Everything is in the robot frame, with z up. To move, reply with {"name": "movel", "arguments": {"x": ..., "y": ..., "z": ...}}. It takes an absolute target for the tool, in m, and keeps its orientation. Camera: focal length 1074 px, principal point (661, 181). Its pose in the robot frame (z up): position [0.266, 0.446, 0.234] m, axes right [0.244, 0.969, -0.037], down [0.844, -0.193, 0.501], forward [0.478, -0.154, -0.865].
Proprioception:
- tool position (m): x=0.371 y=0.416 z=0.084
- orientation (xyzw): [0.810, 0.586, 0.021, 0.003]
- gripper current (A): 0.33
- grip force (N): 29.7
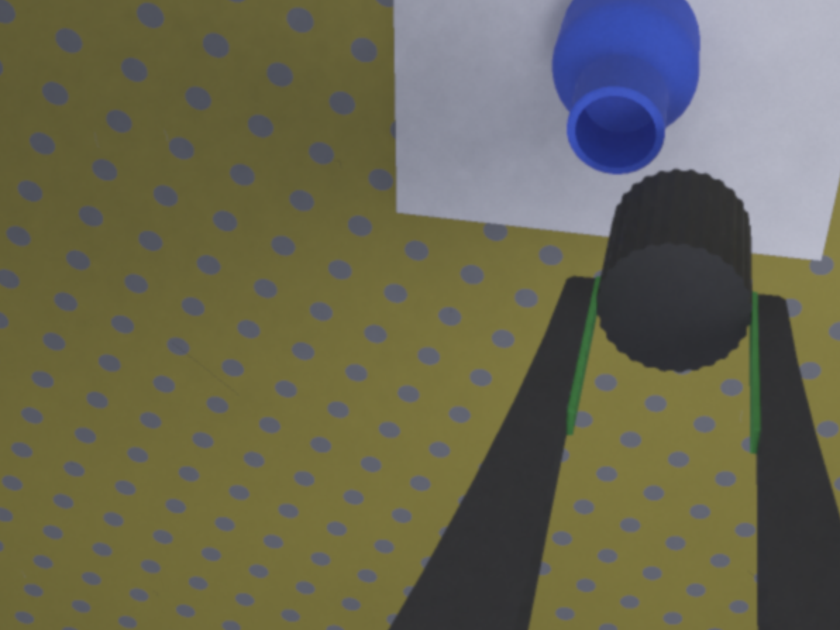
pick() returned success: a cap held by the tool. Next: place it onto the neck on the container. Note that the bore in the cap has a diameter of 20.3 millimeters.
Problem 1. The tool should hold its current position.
{"name": "movel", "arguments": {"x": 0.371, "y": 0.416, "z": 0.084}}

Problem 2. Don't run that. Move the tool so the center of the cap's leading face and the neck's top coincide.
{"name": "movel", "arguments": {"x": 0.358, "y": 0.405, "z": 0.064}}
